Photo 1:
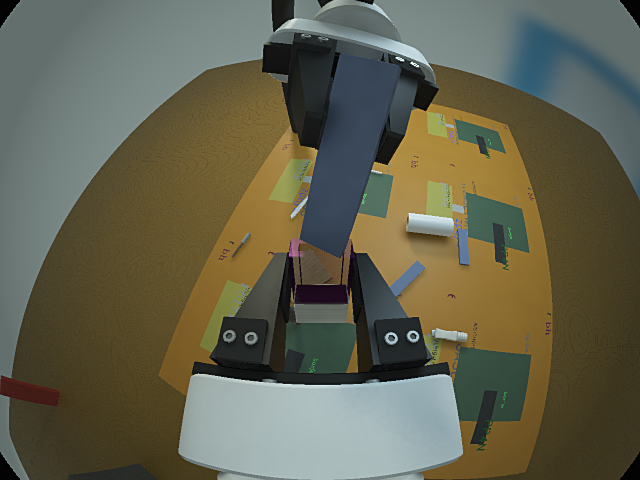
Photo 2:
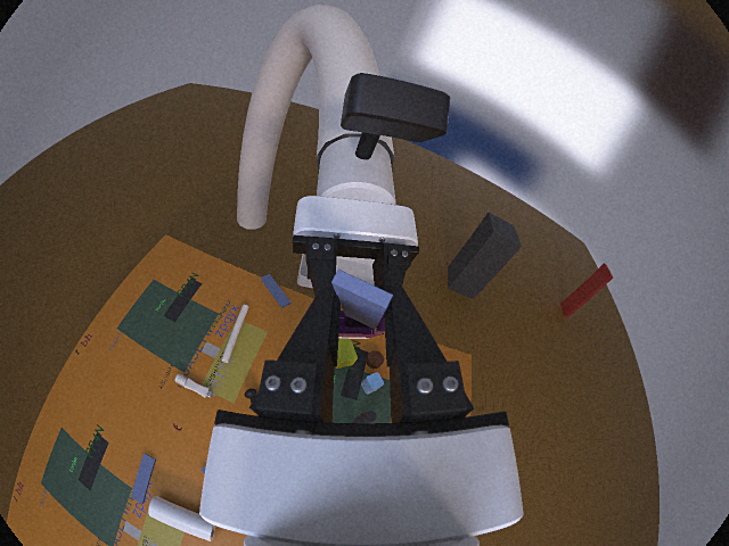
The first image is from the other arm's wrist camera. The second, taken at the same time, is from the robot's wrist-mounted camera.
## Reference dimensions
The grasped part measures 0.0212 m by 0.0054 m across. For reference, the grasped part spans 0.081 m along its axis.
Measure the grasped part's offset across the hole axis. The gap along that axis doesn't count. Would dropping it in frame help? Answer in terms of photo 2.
Yes
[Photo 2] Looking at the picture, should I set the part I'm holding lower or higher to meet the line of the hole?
lower
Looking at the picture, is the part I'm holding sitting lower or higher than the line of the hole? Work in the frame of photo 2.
higher
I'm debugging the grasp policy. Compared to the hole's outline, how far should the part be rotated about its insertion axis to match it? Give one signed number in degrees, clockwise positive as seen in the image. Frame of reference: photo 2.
-25.8°
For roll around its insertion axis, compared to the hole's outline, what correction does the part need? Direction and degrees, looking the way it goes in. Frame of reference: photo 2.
Counterclockwise 25.8°
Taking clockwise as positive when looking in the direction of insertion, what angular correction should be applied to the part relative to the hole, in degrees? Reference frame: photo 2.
-25.8°
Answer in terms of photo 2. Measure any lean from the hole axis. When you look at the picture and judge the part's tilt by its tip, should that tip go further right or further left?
The tip should go further left.
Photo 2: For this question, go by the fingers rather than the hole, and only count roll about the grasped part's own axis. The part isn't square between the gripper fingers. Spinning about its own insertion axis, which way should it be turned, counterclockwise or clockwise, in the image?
counterclockwise
